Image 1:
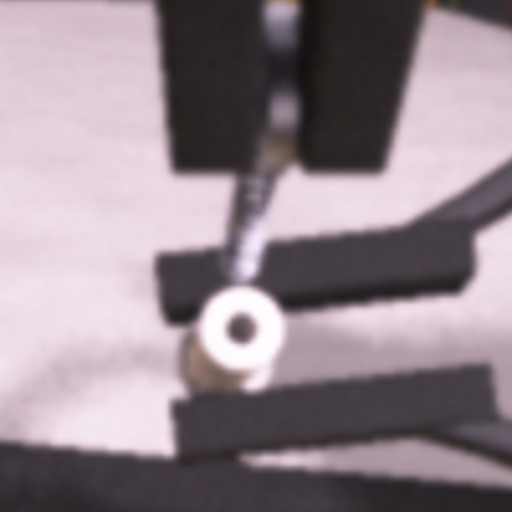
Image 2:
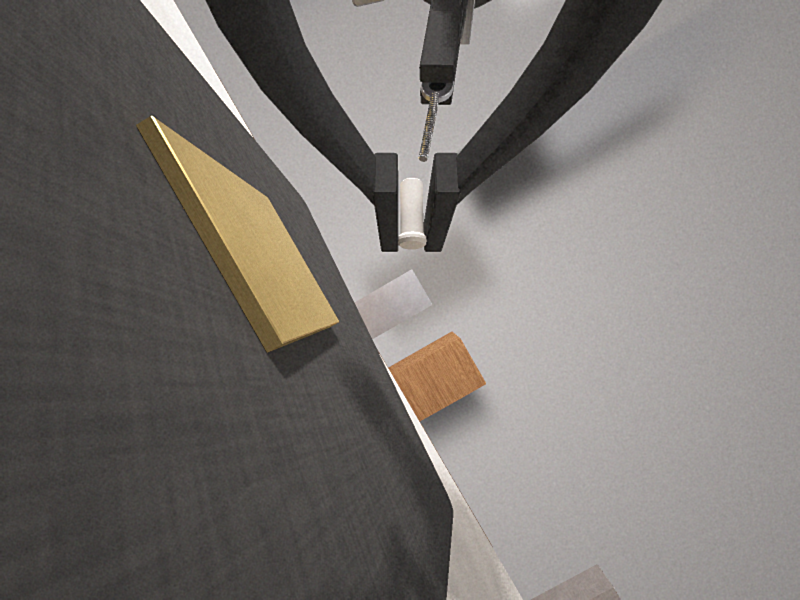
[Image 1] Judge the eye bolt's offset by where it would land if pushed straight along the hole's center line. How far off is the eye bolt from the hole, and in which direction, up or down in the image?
4.6 mm up
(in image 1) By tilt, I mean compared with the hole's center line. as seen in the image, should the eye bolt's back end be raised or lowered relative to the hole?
it should be lowered.
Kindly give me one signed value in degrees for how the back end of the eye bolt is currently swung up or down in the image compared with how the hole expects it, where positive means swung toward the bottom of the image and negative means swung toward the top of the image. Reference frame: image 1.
-11°
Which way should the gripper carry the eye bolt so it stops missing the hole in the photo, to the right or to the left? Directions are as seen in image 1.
It should carry it to the right.
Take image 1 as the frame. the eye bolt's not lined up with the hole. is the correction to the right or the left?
to the right
